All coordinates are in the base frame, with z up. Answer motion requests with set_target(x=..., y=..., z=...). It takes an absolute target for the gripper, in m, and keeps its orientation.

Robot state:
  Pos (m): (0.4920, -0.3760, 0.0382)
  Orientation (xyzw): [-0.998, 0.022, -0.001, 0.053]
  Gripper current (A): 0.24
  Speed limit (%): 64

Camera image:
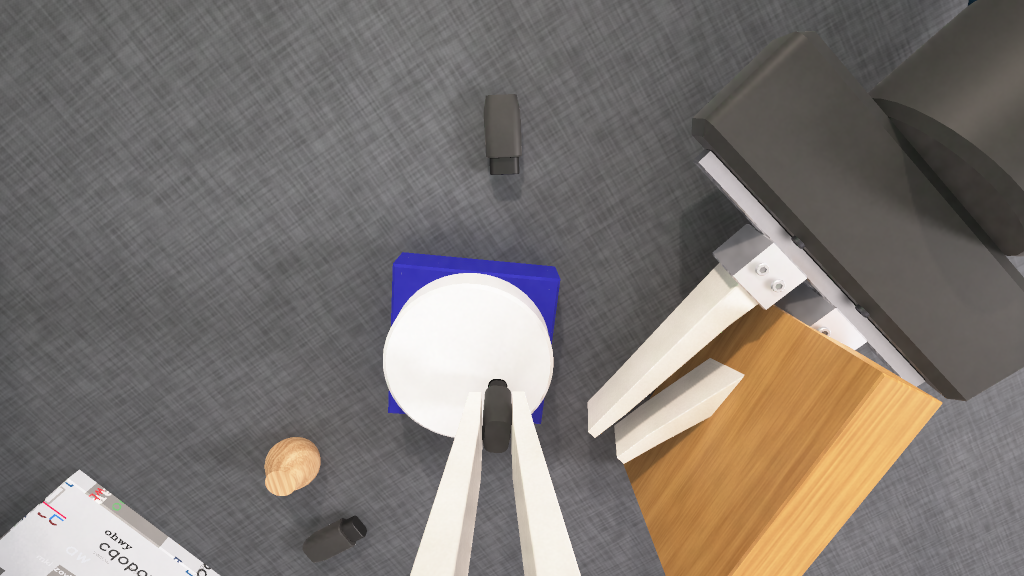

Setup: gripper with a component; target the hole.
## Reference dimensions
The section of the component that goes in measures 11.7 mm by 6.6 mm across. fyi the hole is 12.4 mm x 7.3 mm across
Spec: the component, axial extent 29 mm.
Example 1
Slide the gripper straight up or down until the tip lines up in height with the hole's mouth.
set_target(x=0.4920, y=-0.3760, z=0.0380)

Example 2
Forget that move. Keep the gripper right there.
set_target(x=0.4920, y=-0.3760, z=0.0382)
